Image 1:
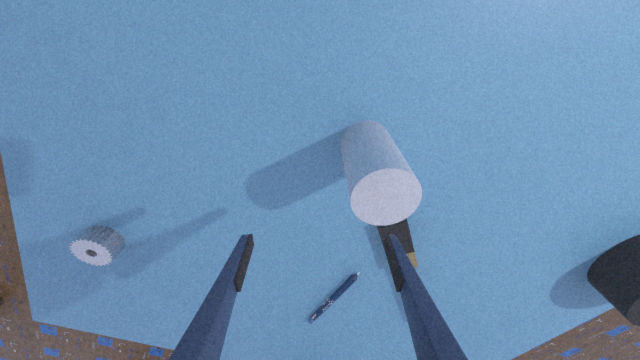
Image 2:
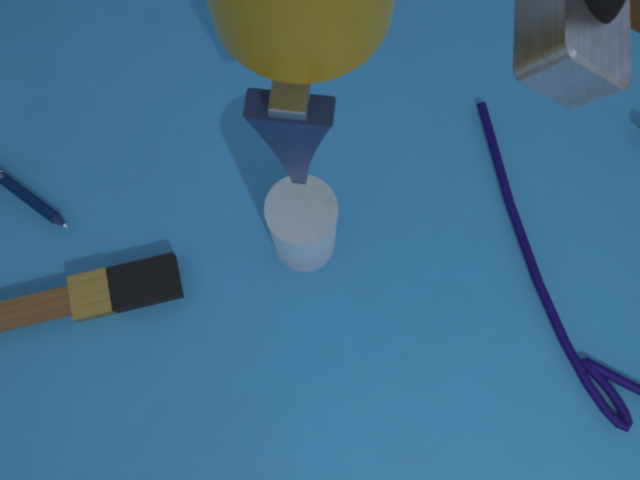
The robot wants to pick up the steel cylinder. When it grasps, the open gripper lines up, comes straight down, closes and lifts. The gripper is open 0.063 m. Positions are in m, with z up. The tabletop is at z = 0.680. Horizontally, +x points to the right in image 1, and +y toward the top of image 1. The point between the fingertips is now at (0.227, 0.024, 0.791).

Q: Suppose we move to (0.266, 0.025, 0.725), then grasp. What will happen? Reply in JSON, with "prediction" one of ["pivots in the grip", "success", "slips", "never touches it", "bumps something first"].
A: {"prediction": "success"}

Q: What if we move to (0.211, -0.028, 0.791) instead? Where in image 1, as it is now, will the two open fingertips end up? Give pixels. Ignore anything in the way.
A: (238, 302) and (344, 302)

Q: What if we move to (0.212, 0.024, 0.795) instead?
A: (218, 244) and (352, 244)
